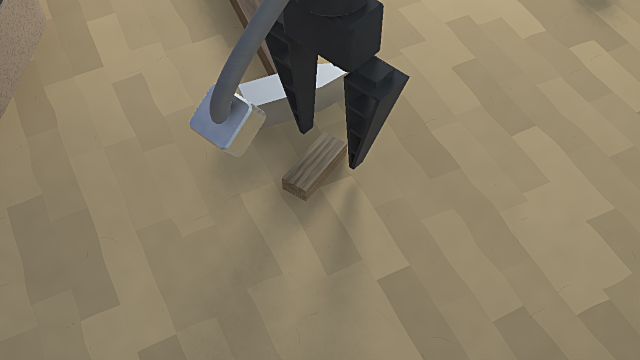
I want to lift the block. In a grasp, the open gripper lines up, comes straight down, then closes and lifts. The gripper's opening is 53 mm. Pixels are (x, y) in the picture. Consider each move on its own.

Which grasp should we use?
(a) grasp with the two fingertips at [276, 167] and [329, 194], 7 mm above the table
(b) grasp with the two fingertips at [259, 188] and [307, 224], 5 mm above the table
(a)

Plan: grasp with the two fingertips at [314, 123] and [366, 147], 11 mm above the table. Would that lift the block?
No.

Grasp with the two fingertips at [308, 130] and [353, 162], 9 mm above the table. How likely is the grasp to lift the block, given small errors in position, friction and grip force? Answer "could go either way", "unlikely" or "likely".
likely

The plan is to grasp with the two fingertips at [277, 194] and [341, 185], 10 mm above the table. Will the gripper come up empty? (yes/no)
yes

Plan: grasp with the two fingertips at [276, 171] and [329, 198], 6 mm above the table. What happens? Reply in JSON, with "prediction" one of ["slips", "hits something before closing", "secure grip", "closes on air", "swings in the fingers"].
{"prediction": "secure grip"}

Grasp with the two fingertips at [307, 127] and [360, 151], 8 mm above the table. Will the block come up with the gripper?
Yes.

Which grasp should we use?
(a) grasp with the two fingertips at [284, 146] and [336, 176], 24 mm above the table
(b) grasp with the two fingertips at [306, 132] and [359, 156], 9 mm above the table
(b)

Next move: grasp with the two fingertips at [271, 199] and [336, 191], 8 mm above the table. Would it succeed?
No
